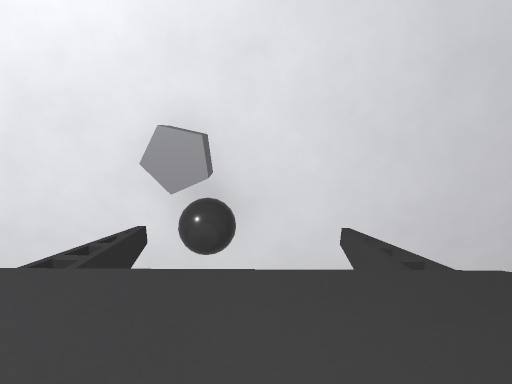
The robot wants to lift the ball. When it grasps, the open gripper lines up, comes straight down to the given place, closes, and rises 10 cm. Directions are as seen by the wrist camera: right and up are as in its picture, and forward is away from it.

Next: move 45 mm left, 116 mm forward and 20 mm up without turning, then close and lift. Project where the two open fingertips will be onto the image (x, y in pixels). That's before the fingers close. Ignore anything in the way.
(153, 191) and (250, 193)

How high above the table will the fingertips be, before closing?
32 mm

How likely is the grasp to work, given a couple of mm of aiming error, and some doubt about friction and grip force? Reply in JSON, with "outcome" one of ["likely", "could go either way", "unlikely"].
{"outcome": "unlikely"}

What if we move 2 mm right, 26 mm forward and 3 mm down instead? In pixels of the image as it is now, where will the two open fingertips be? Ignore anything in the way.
(169, 232) and (328, 233)

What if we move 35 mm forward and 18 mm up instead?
(172, 194) and (321, 196)

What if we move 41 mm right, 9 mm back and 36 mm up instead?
(233, 155) and (440, 159)

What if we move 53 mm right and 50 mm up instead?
(259, 127) and (450, 131)

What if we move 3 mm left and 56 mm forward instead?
(178, 220) and (308, 221)

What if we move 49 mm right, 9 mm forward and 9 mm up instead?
(251, 214) and (429, 216)

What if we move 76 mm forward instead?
(190, 217) and (307, 218)

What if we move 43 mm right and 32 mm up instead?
(237, 166) and (429, 169)
